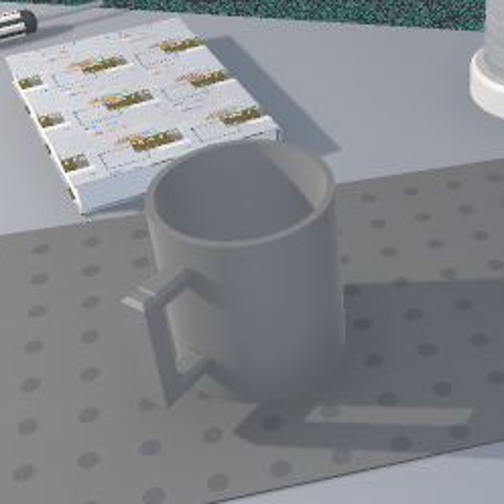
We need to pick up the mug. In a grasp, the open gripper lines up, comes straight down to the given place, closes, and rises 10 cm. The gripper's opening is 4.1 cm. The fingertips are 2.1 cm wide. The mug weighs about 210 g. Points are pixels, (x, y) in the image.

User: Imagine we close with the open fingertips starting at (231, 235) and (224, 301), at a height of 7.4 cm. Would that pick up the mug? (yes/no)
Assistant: yes
